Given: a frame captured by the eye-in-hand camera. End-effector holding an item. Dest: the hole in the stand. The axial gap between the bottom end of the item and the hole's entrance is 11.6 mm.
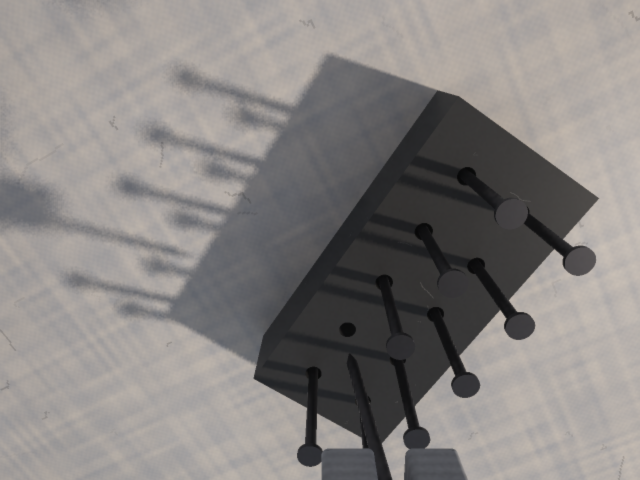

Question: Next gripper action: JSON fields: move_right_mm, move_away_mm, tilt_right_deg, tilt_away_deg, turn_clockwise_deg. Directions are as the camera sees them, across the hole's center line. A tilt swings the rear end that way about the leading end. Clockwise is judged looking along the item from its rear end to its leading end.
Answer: {"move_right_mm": 0.0, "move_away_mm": 0.0, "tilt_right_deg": -6, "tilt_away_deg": 0, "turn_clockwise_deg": 0}
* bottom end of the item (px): x=349, y=353
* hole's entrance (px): x=347, y=329
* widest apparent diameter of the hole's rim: 17 px
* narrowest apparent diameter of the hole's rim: 15 px
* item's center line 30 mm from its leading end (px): x=374, y=441
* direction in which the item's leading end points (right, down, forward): [-0.10, -0.34, 0.94]
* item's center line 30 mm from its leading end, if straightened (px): x=356, y=442
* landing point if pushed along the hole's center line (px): x=347, y=329
